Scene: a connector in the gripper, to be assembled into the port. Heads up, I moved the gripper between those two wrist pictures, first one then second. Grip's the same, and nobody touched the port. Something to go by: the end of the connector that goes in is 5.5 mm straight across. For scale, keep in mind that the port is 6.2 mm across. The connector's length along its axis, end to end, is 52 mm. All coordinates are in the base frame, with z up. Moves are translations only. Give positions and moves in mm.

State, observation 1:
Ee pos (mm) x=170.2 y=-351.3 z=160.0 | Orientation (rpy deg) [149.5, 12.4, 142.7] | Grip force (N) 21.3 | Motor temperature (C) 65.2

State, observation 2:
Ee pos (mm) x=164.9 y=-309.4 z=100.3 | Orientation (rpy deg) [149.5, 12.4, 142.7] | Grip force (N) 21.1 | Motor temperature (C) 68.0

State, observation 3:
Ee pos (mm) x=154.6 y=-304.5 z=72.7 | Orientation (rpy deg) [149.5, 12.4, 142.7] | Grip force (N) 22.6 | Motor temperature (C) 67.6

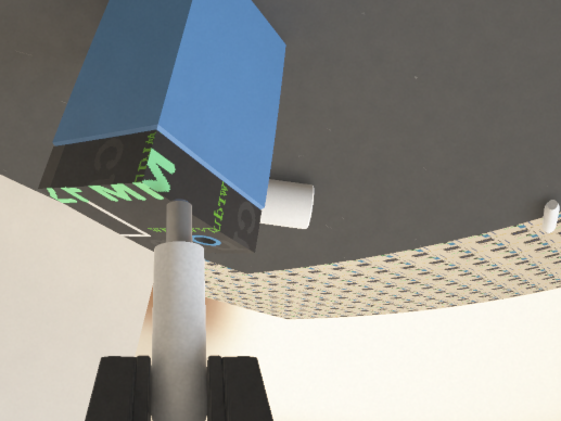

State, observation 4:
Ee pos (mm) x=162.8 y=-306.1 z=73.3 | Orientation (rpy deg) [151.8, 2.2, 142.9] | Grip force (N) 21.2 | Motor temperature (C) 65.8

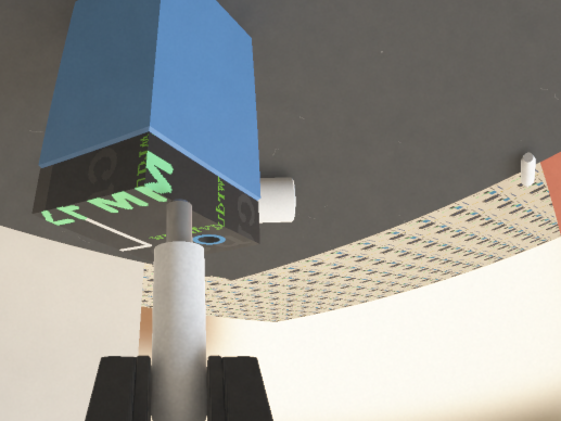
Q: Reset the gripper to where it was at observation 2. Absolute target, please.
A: x=164.9 y=-309.4 z=100.3
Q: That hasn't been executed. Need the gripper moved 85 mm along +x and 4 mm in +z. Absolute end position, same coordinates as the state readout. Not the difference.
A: x=247.8 y=-306.1 z=77.3
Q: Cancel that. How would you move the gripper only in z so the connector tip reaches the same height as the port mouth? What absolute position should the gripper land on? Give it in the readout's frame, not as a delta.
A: x=162.8 y=-306.1 z=71.5
